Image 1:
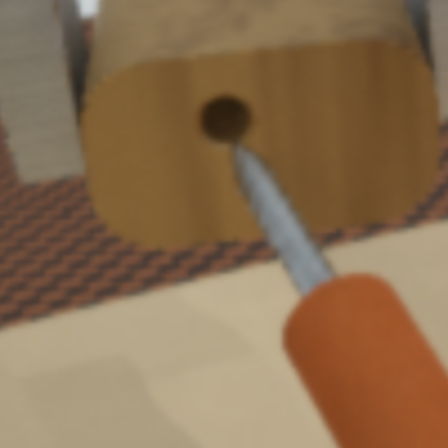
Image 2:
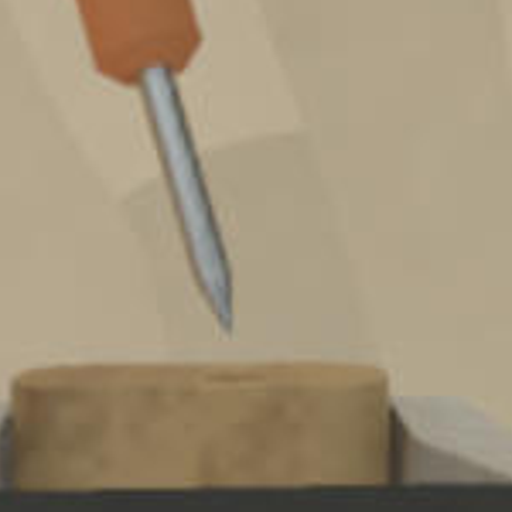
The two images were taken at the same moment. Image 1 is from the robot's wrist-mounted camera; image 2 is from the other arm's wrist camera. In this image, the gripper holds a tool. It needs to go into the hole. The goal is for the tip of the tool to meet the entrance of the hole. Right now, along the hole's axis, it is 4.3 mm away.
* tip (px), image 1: [232, 139]
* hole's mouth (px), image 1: [225, 122]
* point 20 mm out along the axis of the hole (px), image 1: [232, 211]
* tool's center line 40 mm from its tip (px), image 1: [395, 414]
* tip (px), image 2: [229, 332]
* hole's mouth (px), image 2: [235, 377]
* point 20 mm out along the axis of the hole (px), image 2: [233, 165]
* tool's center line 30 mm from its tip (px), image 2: [144, 38]
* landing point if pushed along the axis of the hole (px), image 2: [230, 377]
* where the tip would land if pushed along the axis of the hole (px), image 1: [230, 121]
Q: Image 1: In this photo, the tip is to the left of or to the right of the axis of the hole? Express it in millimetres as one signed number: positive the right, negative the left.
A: +0.6
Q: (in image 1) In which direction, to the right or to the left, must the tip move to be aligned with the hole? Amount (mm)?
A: left, 0.6 mm
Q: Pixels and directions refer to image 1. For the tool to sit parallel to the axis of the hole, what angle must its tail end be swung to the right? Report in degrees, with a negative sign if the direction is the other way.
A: -16
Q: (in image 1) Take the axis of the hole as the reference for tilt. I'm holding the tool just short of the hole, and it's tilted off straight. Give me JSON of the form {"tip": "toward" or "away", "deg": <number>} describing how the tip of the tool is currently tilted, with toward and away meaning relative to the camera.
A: {"tip": "toward", "deg": 13}
